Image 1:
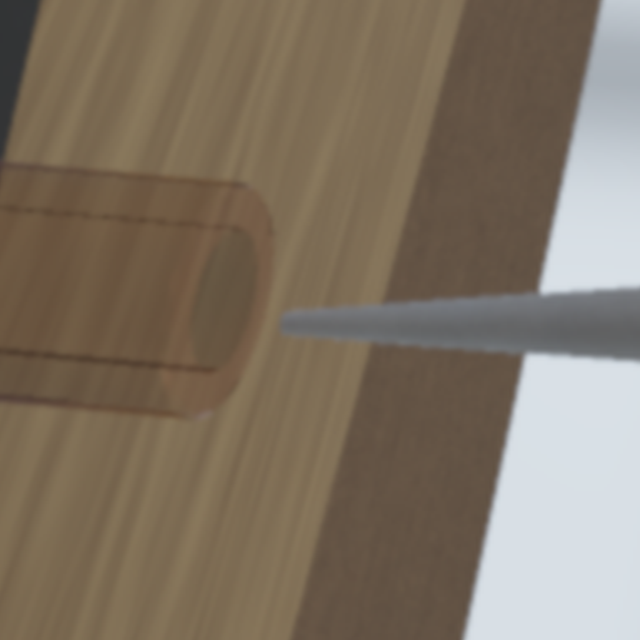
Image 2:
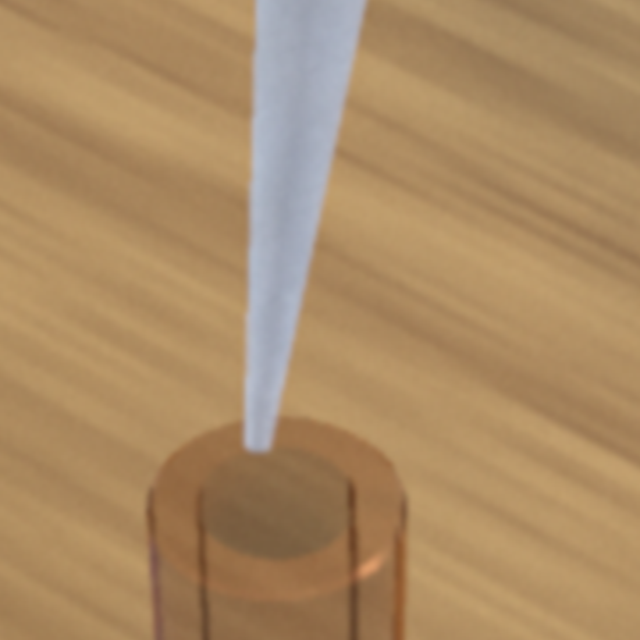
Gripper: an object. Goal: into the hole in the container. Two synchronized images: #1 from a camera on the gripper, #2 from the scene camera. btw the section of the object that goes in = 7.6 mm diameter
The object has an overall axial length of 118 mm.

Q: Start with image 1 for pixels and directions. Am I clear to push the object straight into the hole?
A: No. Tilt the object's rear end 4.6 degrees down in the image and 5.5 degrees farther from the camera, pivoting on its tip. Shift the object 1 mm up in the image. Then push it straight in.
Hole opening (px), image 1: (225, 299)
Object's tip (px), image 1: (285, 323)
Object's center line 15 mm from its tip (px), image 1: (504, 323)
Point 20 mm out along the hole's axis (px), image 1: (521, 325)
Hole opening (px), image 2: (276, 502)
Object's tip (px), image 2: (257, 442)
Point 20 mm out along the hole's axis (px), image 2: (270, 242)
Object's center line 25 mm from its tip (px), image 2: (299, 88)
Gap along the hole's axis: 4 mm
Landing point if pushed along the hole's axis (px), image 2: (258, 496)
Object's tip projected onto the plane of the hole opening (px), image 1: (221, 317)
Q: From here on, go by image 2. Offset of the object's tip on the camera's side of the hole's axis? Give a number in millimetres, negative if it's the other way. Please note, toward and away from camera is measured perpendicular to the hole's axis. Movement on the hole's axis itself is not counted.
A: -1
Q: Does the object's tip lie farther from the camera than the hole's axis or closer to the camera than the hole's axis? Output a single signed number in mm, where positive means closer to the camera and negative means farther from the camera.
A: -1
